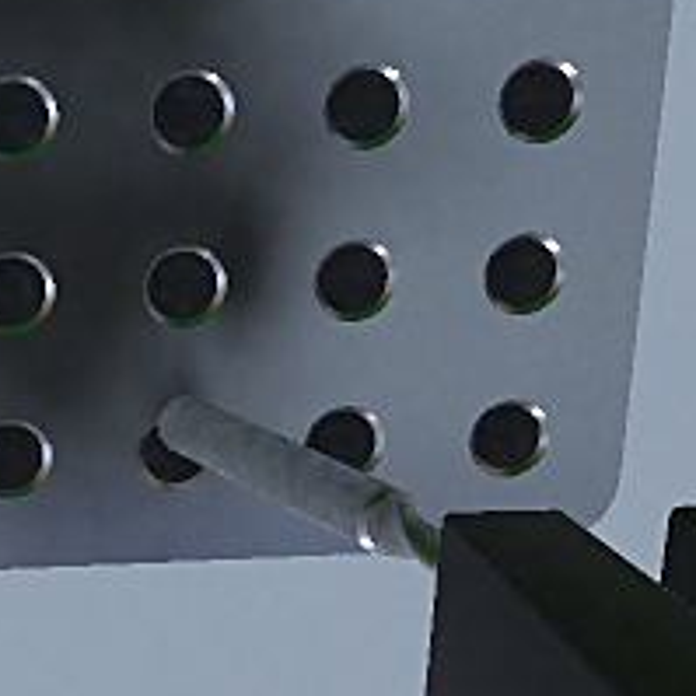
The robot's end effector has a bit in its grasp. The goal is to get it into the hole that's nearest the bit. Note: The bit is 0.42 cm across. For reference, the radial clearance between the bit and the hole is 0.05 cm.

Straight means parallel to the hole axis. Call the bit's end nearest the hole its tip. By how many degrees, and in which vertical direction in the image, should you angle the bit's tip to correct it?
2° up
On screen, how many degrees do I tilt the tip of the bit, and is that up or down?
2°, up
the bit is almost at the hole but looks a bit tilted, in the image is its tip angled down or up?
its tip is angled down.
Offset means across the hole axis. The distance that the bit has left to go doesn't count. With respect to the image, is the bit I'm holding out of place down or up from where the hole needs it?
up
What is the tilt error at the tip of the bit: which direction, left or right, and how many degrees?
Left, 14°
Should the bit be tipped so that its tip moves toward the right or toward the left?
Its tip should move toward the right.
